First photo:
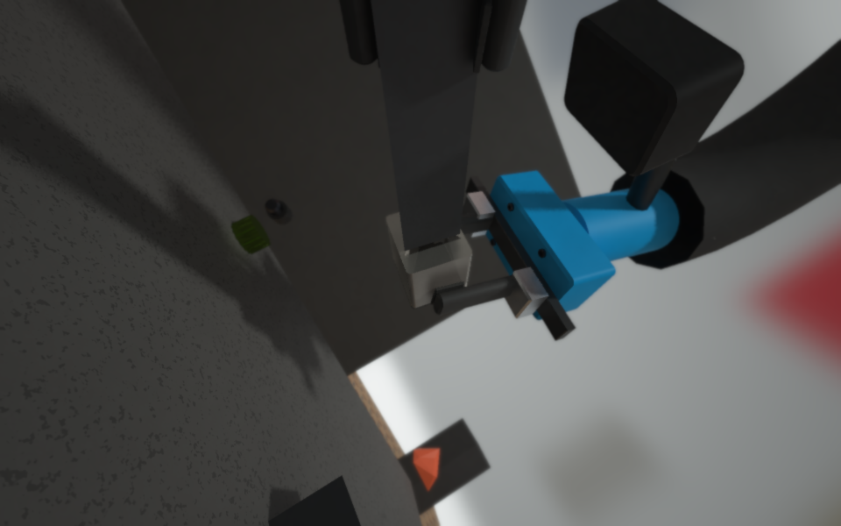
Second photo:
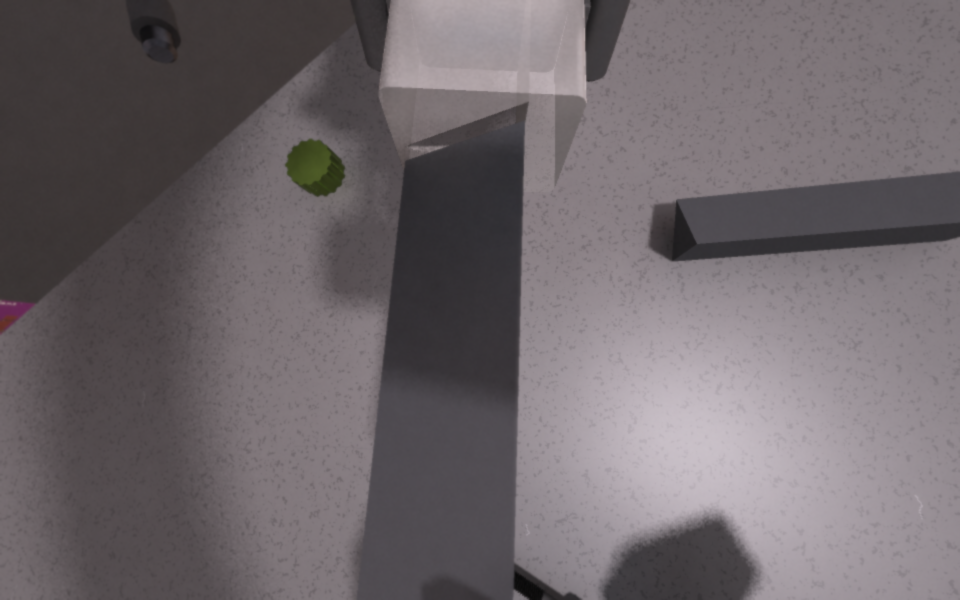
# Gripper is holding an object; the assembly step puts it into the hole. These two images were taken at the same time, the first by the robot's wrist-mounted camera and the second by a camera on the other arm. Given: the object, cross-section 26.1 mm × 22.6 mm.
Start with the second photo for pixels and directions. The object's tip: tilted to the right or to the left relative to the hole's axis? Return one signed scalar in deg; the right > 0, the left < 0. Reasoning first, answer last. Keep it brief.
Tip at (479, 164)
50 mm back along its center line: (465, 424)
If it were straight, that would be at (465, 424)
The difference has a component of 0.3 px to the left
At about 5.88 px/mm, that's 0.3 / 5.88 = 0.1 mm
Its tail end leans asin(0.1 / 50) = 0° that way
So: 0
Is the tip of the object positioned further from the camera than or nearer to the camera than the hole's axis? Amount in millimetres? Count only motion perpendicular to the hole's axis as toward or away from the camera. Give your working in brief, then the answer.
The second photo: tip at (479, 164), hole at (481, 150)
The first photo: tip at (426, 229), hole at (427, 234)
Let g be the gap along the axis, d the offset away from the second photo's camera, and s the offset to the right in the second photo
s ≈ -0.2 mm
In the second photo it looks 2.6 mm out along the axis: 0.81 g + 0.58 d = 2.6
In the first photo it looks -0.2 mm across the axis (right is positive): -0.95 d + 0.3 s = -0.2
Solving: g = 3.1 mm, d = 0.1 mm
So: 0.1 mm further
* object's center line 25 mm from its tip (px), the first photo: (425, 189)
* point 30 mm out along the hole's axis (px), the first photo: (425, 186)
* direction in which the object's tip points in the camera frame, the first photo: [0.04, 0.54, 0.84]
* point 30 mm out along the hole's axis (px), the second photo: (473, 292)
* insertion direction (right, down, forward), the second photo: [0.05, -0.97, 0.24]
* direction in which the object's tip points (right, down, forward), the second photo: [0.05, -0.97, 0.24]
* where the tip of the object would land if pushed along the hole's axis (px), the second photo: (480, 150)
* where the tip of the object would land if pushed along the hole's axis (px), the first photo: (426, 234)
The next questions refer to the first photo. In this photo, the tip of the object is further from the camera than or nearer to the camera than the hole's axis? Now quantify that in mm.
0.1 mm further
